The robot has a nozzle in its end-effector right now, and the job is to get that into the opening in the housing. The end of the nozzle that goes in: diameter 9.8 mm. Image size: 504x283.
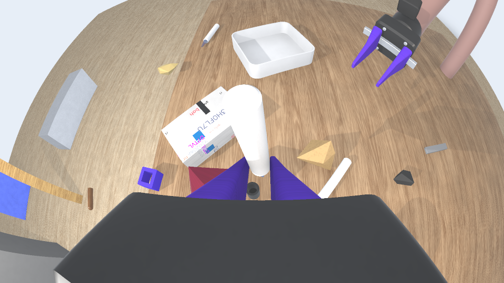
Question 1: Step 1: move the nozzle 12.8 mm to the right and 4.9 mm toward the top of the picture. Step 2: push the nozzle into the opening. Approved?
No. That move goes the wrong way. Swing the nozzle's back end 3 deg to the right, pivoting on its lower end. Shift the nozzle 12.8 mm to the left and 4.9 mm toward the top of the picture. Then guide it straight in.
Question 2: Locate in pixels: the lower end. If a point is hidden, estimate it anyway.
x=262, y=175
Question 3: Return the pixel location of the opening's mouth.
x=252, y=188
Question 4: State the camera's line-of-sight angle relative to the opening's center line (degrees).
12
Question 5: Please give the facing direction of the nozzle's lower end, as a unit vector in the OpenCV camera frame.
[0.12, 0.42, 0.90]
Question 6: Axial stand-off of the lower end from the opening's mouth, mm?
Unclear when looking along the axis: roughly 59 to 82 mm. A look from the side would help.
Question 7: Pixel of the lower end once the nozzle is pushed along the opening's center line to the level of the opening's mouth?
x=263, y=192
